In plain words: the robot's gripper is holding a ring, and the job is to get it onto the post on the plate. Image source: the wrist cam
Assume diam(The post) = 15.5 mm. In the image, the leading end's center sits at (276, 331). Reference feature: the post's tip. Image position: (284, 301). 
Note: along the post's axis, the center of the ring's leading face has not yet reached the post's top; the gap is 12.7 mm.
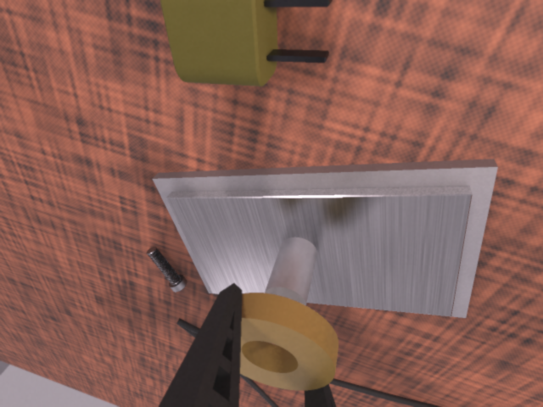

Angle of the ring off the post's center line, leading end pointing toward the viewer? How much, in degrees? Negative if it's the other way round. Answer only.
0
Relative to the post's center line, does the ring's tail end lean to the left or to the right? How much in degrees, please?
0°
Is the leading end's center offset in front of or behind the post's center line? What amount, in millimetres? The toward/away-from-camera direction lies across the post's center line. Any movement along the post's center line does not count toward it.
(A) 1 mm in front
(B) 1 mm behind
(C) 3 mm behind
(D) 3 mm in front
A
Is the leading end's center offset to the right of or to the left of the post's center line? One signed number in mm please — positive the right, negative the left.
0
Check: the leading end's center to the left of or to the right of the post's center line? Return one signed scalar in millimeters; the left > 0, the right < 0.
0
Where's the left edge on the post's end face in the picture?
(263, 294)
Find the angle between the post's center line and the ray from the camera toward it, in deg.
56°
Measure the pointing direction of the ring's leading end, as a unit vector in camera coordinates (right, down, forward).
[0.26, -0.61, 0.75]
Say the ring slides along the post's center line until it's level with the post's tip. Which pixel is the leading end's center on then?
(285, 299)
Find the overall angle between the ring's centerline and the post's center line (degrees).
0°
